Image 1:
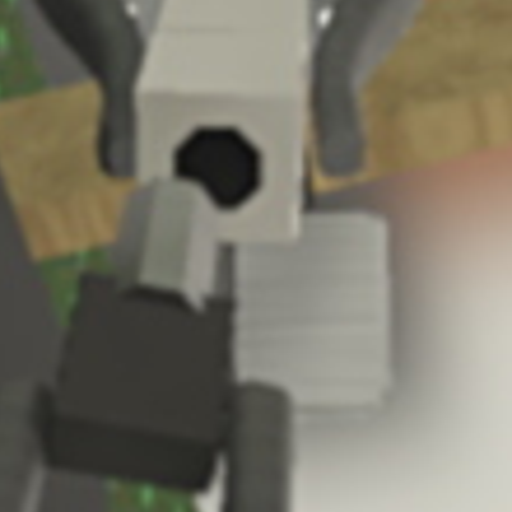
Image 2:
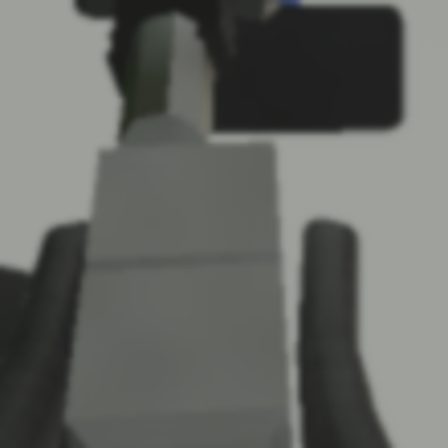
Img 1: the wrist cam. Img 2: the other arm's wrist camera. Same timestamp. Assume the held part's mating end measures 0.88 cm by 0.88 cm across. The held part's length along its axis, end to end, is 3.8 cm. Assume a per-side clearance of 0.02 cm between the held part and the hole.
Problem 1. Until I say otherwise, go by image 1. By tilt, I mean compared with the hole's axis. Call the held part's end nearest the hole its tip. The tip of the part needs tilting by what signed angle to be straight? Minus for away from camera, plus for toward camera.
-3°
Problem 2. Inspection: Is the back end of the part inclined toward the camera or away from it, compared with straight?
The back end is inclined 3° away from the camera.
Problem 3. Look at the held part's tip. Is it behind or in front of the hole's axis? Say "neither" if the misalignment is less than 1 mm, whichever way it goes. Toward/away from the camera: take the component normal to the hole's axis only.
neither
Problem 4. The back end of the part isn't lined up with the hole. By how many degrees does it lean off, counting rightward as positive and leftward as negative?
+2°
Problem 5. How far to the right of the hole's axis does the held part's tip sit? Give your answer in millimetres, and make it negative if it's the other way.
-3.5
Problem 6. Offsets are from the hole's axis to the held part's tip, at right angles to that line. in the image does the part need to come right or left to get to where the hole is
right
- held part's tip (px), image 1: [169, 219]
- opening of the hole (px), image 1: [217, 168]
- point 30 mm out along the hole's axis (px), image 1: [192, 306]
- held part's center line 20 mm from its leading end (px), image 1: [152, 331]
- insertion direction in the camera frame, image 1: [-0.02, -0.51, 0.86]
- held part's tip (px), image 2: [163, 149]
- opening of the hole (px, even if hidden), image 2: [193, 217]
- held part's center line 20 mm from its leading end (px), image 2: [171, 50]
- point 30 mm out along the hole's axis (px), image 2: [197, 69]
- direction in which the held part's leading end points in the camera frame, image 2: [0.07, 0.62, -0.78]
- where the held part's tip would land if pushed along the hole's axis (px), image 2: [158, 228]
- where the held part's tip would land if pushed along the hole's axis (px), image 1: [183, 158]
